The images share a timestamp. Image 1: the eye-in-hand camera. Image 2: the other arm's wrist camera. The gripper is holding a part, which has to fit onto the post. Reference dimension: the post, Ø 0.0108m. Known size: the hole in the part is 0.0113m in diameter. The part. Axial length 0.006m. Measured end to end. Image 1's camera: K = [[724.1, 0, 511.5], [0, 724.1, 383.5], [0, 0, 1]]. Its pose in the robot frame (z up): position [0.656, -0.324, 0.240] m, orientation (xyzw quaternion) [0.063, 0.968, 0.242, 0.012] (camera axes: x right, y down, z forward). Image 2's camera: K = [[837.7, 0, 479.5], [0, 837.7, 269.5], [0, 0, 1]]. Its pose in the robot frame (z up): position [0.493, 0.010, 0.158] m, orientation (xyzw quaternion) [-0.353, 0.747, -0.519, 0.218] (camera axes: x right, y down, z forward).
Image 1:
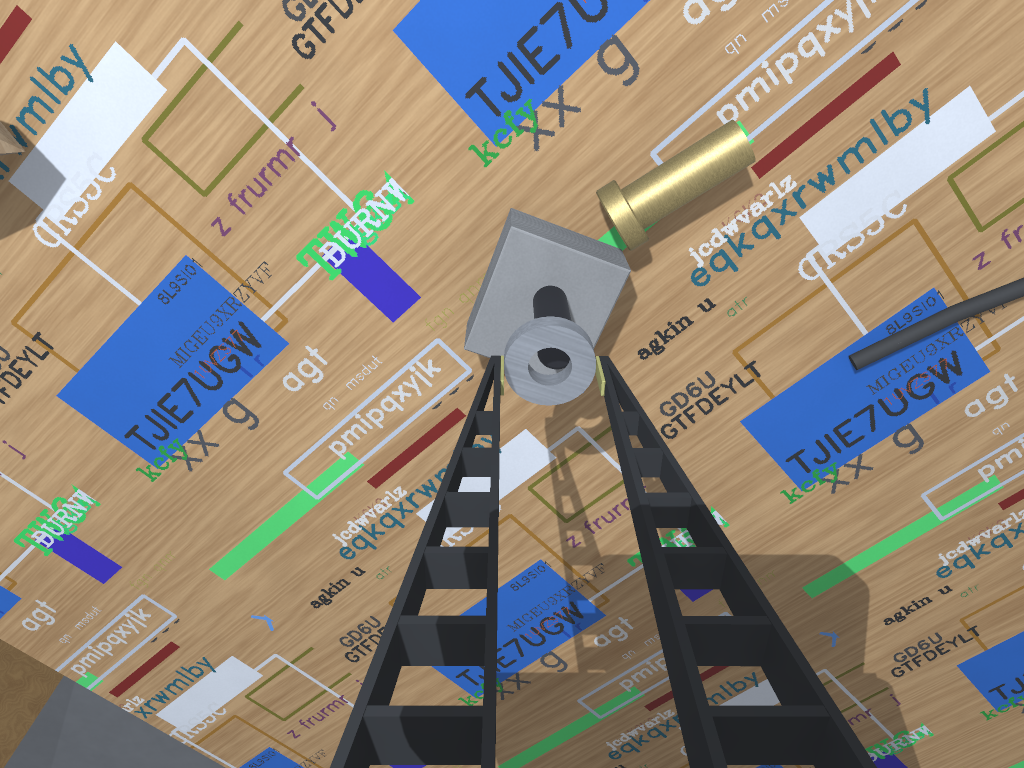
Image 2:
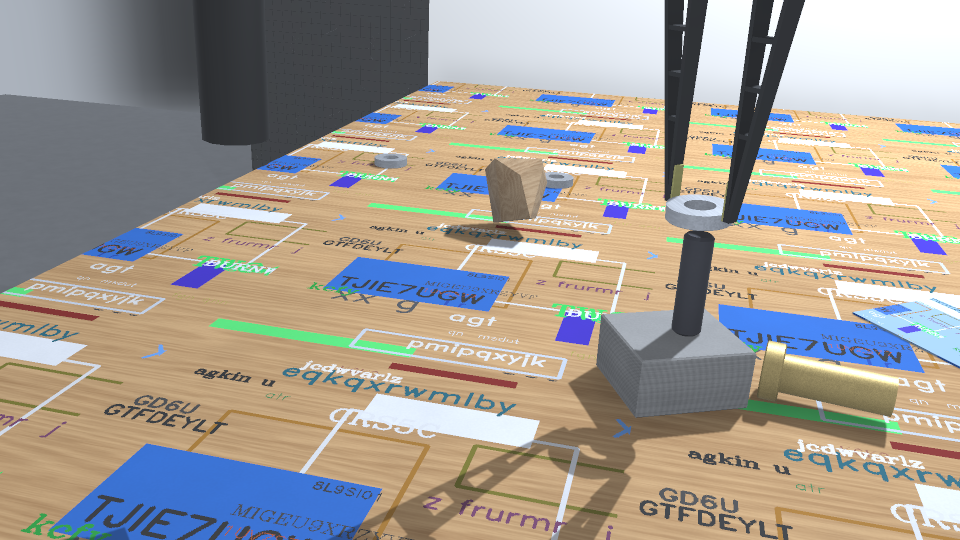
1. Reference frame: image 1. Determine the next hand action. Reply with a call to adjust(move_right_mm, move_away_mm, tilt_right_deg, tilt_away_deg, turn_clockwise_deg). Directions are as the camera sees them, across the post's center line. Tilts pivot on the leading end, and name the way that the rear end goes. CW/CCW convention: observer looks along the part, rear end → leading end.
adjust(2.3, 1.6, 1, -4, 0)
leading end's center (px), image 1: [549, 356]
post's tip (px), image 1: [557, 353]
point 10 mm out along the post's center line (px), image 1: [559, 370]
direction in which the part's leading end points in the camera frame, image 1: [-0.01, -0.53, 0.85]
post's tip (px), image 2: [699, 234]
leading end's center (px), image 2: [698, 219]
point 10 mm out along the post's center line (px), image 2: [703, 207]
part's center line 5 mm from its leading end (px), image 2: [699, 206]
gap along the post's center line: 4.5 mm
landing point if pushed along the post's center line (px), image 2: [696, 231]
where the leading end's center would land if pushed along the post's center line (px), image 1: [548, 349]
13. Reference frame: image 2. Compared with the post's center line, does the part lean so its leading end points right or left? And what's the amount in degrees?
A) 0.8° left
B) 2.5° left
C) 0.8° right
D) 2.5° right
D
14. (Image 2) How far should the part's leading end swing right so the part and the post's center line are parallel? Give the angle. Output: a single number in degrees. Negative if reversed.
-2.5
